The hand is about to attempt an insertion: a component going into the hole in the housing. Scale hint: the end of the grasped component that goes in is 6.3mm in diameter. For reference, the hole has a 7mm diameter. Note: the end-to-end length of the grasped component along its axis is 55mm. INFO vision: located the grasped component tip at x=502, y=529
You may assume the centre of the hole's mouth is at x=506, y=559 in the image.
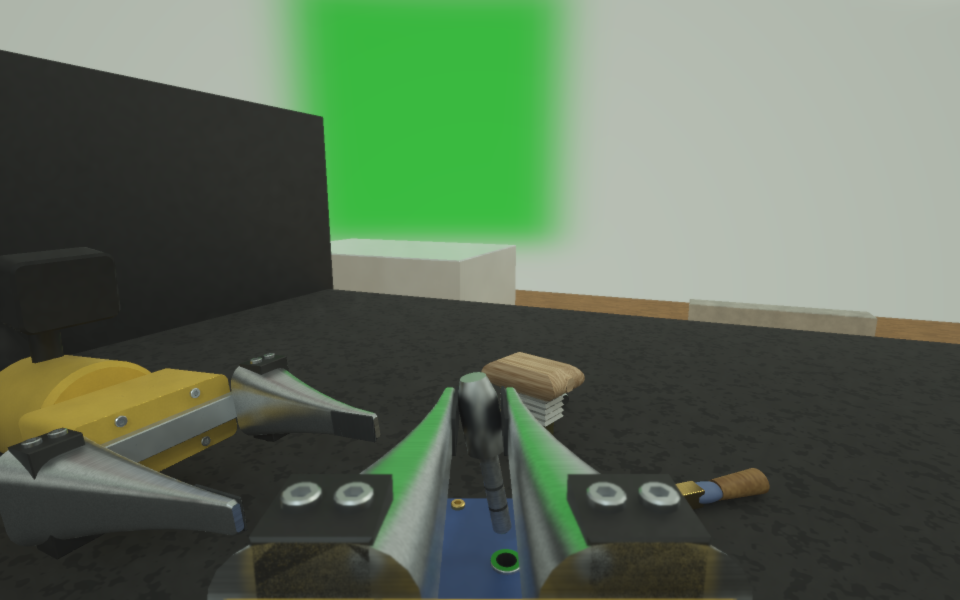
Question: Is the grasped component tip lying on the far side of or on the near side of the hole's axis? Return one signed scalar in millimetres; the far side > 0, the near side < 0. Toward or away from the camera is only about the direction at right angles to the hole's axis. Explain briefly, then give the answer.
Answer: Tip at x=502, y=529, hole at x=506, y=559
Gap along the axis ≈ 9.0 mm
Pushed straight in, it lands at x=502, y=553
Its miss has a component of 6.4 px to the far side
Scale that way ≈ 2.09 px/mm
Offset = 6.4 / 2.09 = 3.1 mm
=> 3.1
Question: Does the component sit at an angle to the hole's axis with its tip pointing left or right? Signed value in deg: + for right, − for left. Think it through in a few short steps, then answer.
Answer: Tip at x=502, y=529
50 mm back along its center line: x=475, y=390
If it were straight, that would be at x=504, y=388
The difference has a component of 28.5 px left
At about 3.18 px/mm, that's 28.5 / 3.18 = 9.0 mm
Its back end leans asin(9.0 / 50) = 10° that way, so its tip points right
=> 10
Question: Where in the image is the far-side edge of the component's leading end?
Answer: x=502, y=525
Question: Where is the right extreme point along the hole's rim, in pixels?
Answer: x=516, y=560
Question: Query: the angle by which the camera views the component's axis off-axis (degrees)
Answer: 54°
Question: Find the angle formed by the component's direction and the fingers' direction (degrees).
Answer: 90°
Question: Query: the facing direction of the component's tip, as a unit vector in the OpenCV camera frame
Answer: [0.18, 0.96, 0.20]
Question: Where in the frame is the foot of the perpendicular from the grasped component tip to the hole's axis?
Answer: x=506, y=536
